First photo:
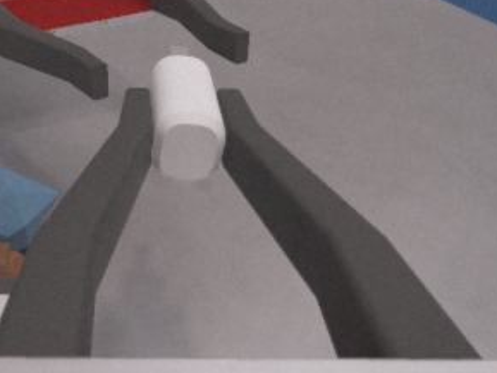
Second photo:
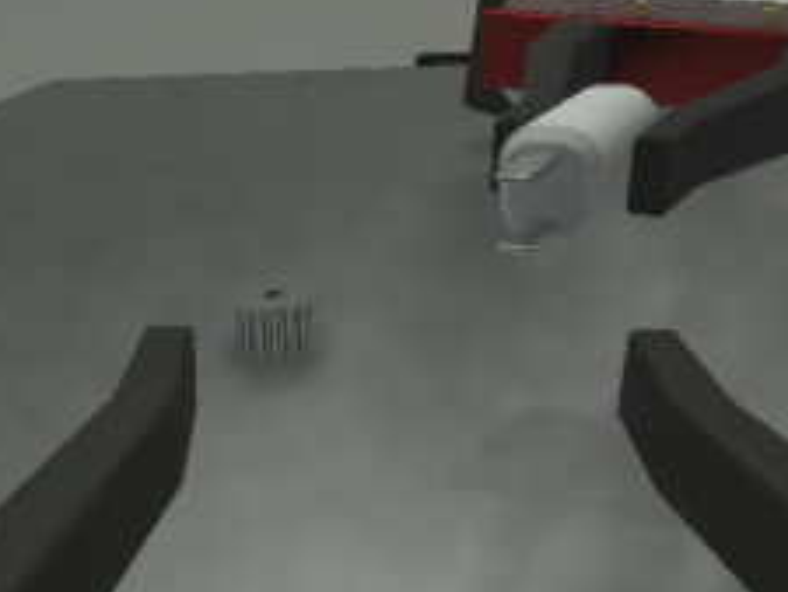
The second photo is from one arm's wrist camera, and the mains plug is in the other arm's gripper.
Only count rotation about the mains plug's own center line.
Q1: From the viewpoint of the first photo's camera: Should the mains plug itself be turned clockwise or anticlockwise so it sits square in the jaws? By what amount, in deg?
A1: anticlockwise, 6°
